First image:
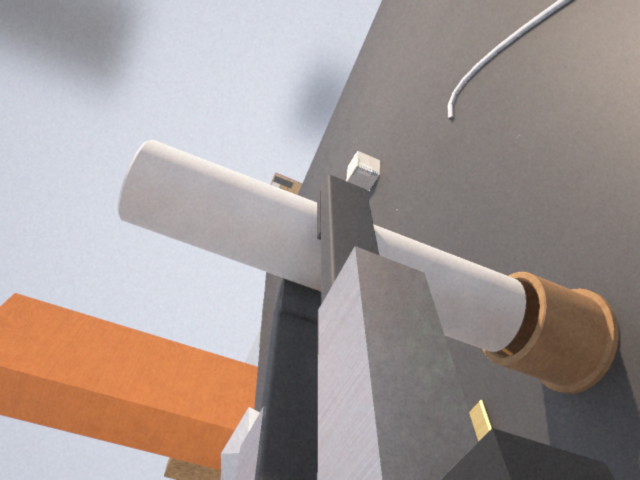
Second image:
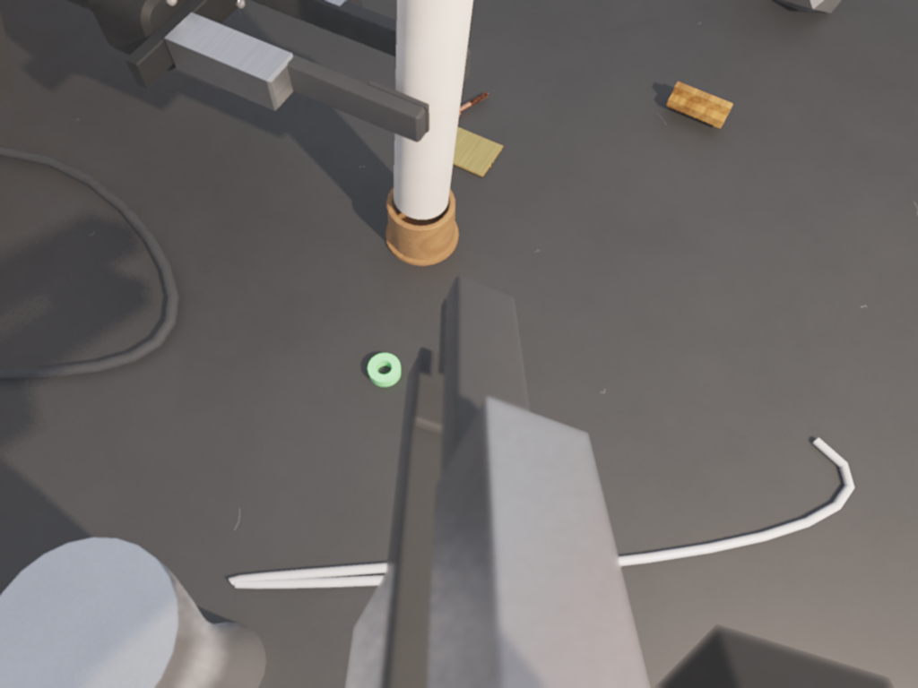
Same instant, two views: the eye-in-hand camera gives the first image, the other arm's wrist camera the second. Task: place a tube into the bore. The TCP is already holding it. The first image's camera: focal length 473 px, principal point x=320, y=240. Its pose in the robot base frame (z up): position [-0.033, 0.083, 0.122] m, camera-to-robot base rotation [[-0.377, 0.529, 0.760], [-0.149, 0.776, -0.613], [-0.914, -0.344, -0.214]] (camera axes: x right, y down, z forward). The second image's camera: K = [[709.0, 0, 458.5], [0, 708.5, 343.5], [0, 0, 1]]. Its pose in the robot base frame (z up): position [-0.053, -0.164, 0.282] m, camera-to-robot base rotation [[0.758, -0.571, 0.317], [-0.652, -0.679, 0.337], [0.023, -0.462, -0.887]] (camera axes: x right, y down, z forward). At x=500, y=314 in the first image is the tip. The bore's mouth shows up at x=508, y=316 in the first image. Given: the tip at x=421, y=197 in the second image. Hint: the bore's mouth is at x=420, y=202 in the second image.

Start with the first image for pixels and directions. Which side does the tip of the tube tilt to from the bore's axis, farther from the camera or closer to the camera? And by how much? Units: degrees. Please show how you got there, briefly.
If it were straight, the tube would be seen about 55° from end-on
It's seen about 59° from end-on
Its tail end leans 59 - 55 = 4° farther from the camera, so its tip points closer to the camera
Answer: closer, 4 degrees
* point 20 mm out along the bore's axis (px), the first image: x=456, y=297
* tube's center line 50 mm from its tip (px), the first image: x=358, y=261
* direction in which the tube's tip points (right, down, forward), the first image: [0.93, 0.35, 0.14]
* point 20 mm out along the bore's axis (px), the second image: x=419, y=172
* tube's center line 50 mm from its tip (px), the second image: x=426, y=114
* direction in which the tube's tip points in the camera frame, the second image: [-0.09, 0.47, 0.88]
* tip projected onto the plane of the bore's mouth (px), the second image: x=421, y=201
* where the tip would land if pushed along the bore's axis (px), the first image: x=508, y=317
